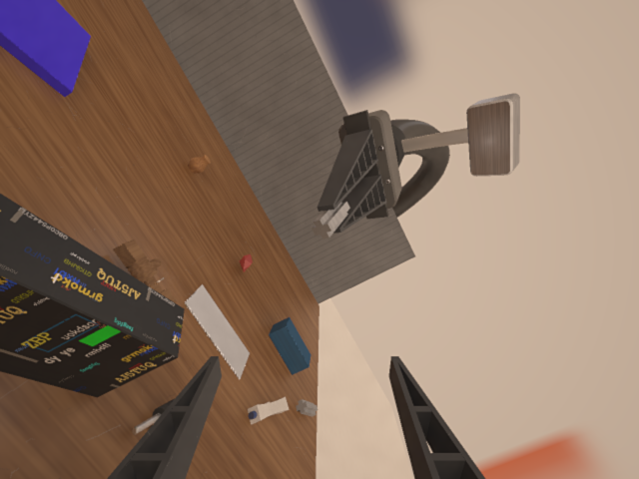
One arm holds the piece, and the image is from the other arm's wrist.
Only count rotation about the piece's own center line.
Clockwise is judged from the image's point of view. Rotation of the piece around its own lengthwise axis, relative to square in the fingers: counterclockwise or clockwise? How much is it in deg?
counterclockwise, 13 degrees

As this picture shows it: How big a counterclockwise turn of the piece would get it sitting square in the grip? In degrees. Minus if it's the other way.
-13

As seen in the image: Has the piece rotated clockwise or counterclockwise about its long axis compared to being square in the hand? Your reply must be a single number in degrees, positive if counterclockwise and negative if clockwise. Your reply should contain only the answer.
13
